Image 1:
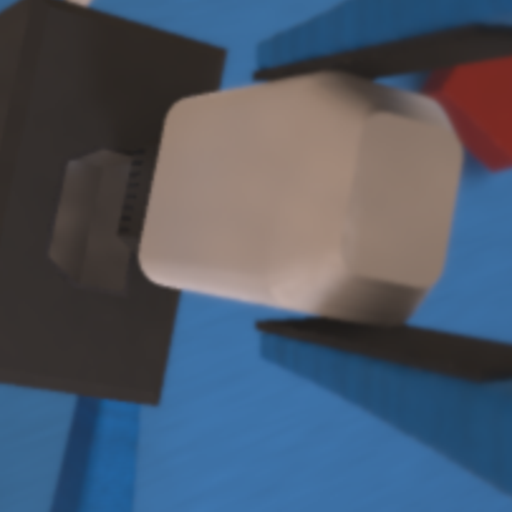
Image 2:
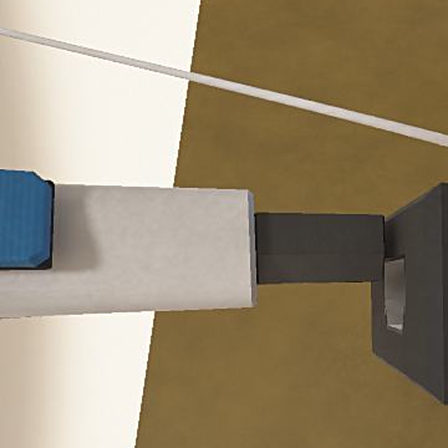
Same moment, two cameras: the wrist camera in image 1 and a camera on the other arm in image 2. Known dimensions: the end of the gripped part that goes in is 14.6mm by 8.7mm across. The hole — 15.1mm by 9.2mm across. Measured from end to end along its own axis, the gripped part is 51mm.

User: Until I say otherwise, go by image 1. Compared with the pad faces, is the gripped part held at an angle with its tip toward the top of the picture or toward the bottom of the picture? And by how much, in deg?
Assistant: 0°
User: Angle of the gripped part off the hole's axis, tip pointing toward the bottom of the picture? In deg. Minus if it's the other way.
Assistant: -1
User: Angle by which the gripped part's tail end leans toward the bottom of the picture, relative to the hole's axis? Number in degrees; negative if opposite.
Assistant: 1
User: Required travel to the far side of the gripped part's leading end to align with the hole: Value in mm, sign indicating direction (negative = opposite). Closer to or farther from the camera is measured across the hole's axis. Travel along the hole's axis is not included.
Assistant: -6.9
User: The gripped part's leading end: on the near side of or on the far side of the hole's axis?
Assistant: Far side
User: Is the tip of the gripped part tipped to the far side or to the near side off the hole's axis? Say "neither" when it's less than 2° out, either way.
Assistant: neither
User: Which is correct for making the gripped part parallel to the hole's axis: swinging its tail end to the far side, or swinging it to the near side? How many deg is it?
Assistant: Far side, 1°
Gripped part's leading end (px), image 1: (160, 198)
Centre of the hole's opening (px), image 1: (97, 217)
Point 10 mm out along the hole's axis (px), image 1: (129, 216)
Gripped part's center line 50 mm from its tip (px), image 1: (398, 200)
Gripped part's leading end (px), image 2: (375, 250)
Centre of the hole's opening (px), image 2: (393, 294)
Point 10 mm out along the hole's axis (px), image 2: (317, 295)
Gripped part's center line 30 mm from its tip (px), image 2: (125, 252)
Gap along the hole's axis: 1.9 mm
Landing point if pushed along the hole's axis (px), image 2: (388, 251)
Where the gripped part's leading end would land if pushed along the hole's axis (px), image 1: (154, 199)
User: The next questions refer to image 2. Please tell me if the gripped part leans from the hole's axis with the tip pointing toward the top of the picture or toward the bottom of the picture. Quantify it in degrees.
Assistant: Up, 1°
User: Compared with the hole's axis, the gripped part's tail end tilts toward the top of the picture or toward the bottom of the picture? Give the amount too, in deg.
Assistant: Down, 1°
